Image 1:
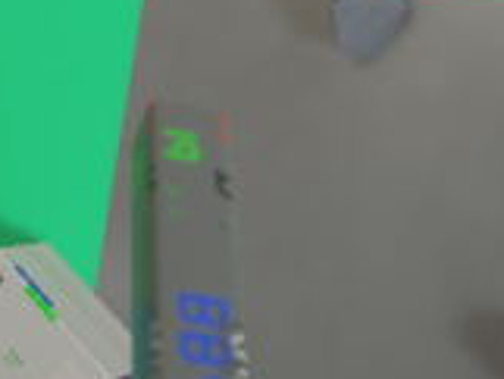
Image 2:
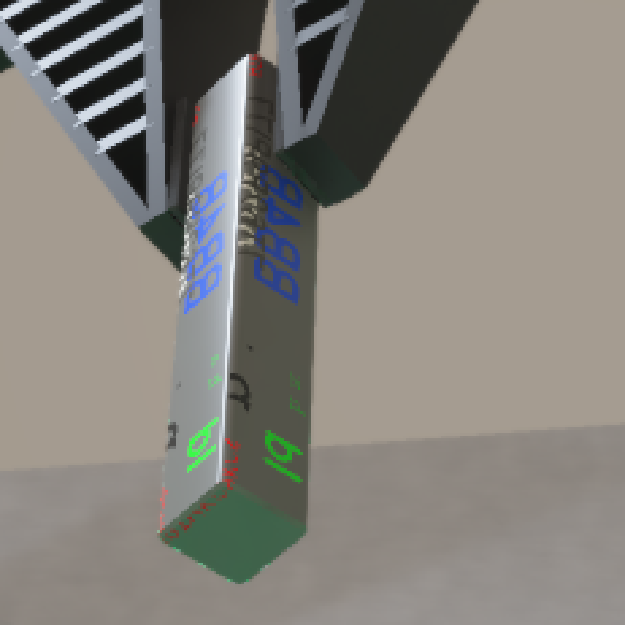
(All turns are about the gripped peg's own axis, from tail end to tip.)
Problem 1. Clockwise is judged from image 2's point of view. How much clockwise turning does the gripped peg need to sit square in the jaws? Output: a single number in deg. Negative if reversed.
15
